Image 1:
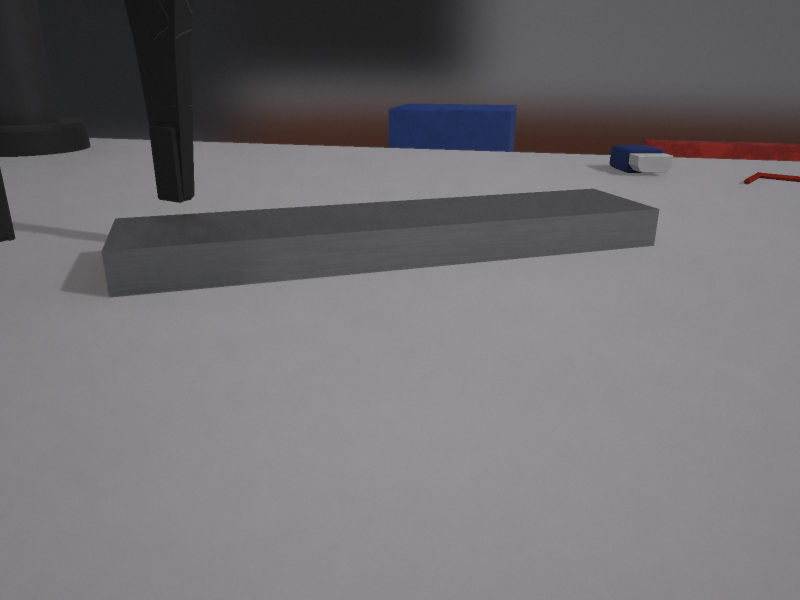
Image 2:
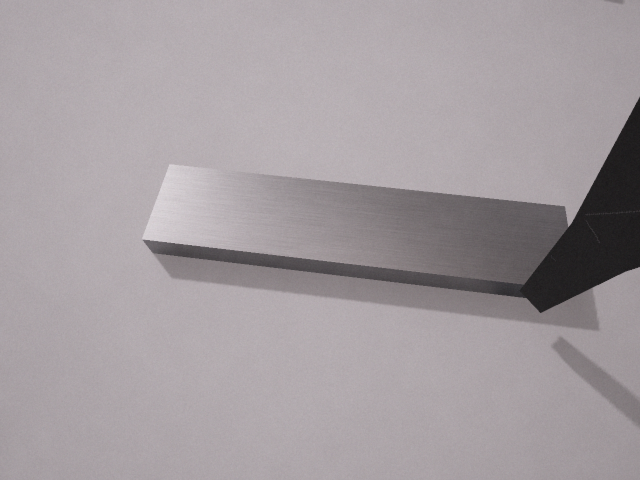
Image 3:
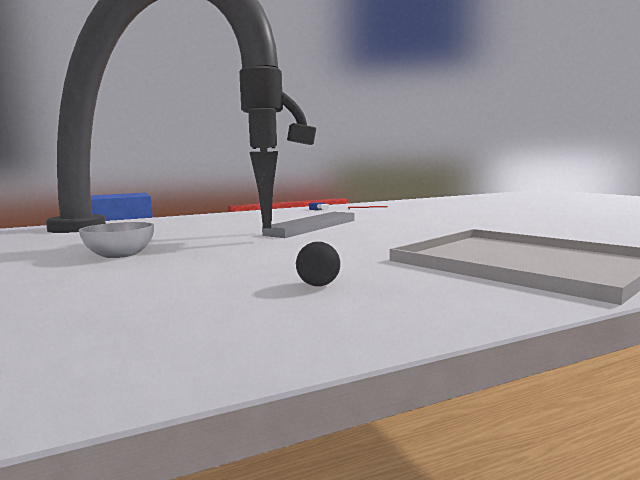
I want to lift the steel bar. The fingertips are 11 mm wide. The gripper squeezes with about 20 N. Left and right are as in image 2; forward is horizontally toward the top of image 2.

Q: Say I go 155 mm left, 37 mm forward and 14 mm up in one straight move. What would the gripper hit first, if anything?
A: Nothing
